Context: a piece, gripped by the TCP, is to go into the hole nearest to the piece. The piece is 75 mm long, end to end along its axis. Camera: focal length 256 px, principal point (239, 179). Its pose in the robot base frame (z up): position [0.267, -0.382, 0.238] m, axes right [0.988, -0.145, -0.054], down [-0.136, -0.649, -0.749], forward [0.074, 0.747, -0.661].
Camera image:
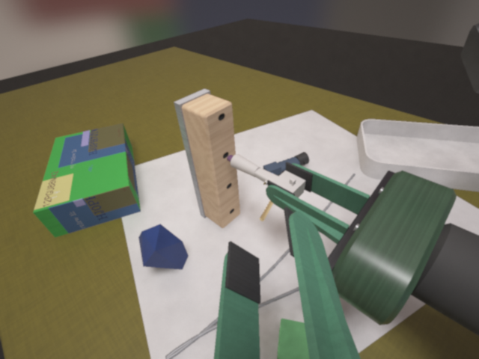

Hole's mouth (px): (225, 155)
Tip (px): (229, 157)
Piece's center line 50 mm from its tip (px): (271, 179)
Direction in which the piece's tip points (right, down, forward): [-0.73, -0.42, 0.53]
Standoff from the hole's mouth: 3 mm
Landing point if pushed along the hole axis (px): (227, 156)
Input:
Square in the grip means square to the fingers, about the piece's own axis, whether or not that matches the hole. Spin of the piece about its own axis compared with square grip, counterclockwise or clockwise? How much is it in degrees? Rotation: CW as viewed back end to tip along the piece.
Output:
Hard to tell from this view: somewhere between 21 deg clockwise and 29 deg counterclockwise. I'd look again from closer, or from another side.
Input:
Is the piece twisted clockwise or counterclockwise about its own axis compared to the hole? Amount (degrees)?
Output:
Can't tell exactly from this view: somewhere between 42 deg clockwise and 8 deg counterclockwise. I'd look again from closer, or from another side.
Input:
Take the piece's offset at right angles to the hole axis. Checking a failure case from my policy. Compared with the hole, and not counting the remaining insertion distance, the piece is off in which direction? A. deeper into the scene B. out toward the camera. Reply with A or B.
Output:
A
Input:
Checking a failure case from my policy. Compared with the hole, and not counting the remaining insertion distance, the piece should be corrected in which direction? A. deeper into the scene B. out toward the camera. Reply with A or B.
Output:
B
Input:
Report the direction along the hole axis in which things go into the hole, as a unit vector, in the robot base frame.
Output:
[-0.63, 0.78, 0.00]
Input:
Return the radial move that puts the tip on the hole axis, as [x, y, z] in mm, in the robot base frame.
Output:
[-1.4, -1.1, 2.5]
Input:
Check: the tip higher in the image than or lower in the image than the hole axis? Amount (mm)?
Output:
0 mm
